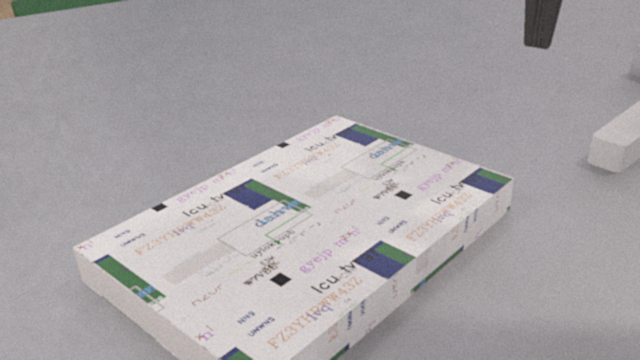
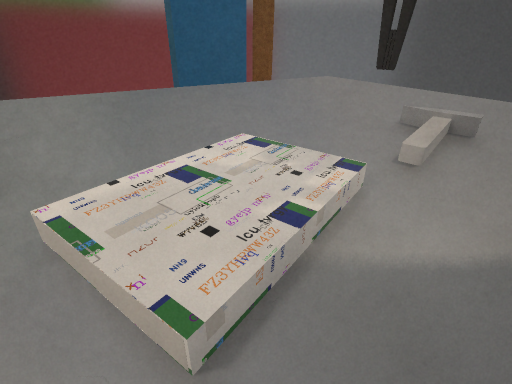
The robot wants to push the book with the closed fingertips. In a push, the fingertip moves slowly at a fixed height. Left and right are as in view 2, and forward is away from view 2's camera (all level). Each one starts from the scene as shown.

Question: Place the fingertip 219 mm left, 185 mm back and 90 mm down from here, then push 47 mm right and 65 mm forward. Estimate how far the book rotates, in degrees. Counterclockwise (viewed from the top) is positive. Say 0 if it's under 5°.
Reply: 0

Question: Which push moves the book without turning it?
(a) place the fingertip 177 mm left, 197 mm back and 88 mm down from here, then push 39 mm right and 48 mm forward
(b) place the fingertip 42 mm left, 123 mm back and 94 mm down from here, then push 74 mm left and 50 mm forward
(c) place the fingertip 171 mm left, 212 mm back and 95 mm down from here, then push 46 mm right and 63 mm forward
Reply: (b)

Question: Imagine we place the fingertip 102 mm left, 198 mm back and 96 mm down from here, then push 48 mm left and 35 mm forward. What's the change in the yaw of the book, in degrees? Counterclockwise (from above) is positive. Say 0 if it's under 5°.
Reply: -13

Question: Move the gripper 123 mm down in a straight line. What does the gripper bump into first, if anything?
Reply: The table

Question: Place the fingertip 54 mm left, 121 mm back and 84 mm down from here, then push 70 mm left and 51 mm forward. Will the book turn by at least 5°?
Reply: No

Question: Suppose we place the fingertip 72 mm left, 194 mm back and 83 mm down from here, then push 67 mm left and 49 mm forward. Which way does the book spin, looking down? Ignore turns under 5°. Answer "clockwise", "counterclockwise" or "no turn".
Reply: clockwise

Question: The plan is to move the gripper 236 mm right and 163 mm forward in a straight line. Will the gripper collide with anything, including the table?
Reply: No

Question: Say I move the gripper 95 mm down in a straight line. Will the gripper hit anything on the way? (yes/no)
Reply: no

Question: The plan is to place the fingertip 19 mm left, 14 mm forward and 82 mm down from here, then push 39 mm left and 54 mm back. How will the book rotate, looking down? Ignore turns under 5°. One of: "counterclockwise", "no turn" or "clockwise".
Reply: clockwise

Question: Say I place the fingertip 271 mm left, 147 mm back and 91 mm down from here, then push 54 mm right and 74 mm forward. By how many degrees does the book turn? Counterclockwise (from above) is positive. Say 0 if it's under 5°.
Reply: -11

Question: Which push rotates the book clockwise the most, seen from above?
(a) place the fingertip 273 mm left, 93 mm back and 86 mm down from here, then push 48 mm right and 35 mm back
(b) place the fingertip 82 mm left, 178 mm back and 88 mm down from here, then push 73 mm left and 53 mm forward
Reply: (b)

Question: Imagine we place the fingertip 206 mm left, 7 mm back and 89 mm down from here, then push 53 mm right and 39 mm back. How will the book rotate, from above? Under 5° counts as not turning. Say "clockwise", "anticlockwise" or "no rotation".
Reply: no rotation

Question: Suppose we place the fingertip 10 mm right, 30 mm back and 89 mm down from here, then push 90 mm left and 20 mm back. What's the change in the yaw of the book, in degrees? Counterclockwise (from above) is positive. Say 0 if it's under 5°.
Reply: 15

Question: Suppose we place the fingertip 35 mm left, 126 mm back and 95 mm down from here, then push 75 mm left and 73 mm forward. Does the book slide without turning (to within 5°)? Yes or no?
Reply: No
